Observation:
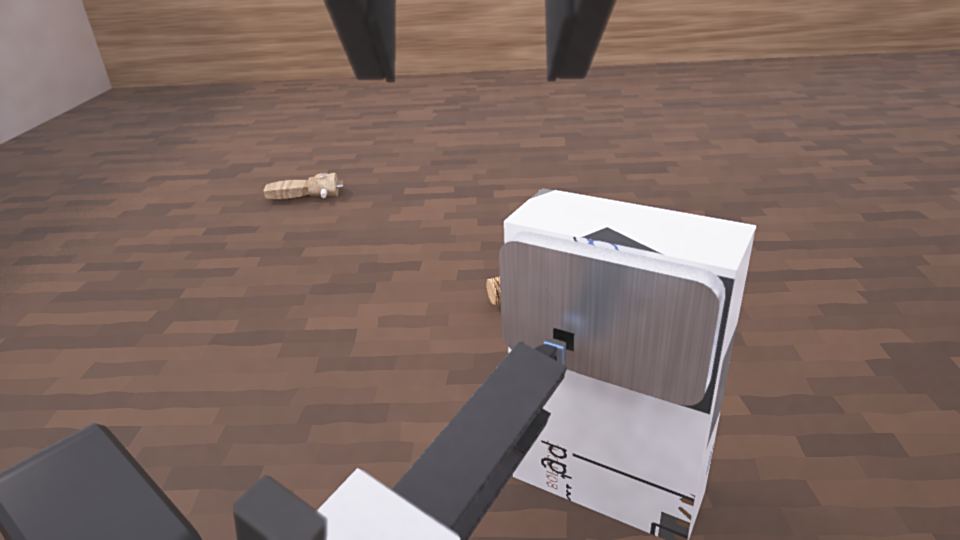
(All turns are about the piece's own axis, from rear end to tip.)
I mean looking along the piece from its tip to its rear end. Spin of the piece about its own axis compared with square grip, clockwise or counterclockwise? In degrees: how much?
14° clockwise

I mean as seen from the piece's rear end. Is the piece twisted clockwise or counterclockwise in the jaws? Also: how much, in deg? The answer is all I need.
14° counterclockwise
